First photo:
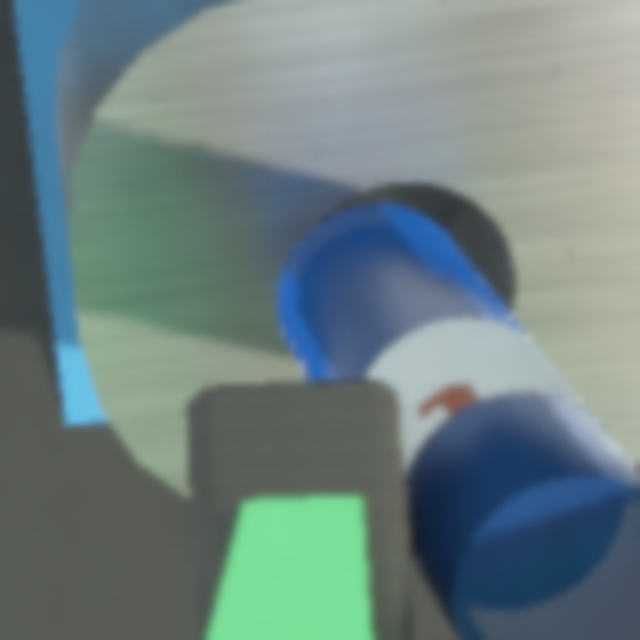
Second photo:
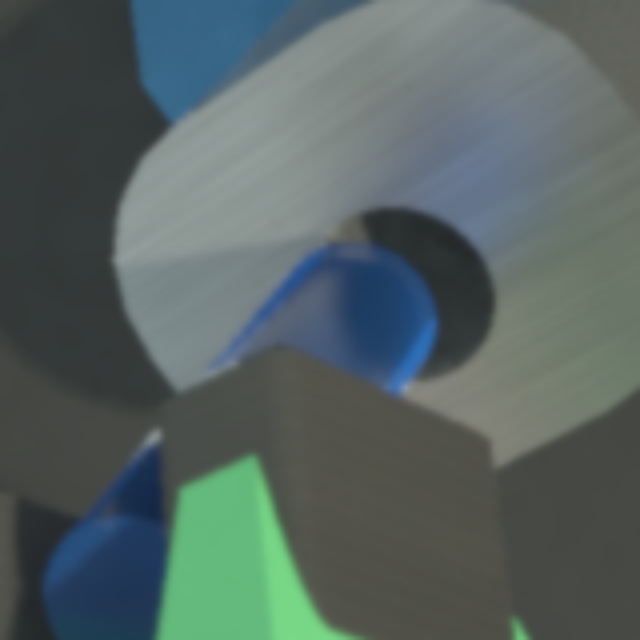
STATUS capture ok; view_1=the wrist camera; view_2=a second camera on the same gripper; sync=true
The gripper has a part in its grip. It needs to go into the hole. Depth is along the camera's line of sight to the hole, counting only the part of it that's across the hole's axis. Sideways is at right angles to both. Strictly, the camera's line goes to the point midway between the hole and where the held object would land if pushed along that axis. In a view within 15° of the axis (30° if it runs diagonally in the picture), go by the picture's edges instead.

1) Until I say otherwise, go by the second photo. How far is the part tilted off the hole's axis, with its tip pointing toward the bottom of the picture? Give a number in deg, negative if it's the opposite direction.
+4.8
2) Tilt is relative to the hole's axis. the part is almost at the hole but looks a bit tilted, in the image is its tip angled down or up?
its tip is angled down.
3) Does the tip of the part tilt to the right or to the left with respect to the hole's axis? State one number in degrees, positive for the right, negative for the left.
-2.1
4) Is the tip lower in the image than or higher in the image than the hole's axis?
Lower
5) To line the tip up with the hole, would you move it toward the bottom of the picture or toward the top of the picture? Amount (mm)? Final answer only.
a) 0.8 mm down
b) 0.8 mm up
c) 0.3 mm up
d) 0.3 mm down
b
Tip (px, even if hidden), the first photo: (368, 292)
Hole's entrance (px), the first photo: (403, 290)
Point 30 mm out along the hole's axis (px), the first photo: (492, 526)
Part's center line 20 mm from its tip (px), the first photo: (457, 422)
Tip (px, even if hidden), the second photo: (359, 312)
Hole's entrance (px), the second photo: (400, 295)
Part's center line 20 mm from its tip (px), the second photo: (262, 442)
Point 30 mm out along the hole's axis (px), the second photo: (226, 535)
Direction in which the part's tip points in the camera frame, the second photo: [0.43, -0.44, 0.79]
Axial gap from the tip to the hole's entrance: 1.7 mm
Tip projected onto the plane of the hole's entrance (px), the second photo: (368, 300)
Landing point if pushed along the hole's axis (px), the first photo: (364, 281)
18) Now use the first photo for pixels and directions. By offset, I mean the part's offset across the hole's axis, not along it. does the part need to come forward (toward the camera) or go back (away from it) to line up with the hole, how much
back, 1.2 mm
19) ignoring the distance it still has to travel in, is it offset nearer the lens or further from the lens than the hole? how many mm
nearer the lens, 1.2 mm
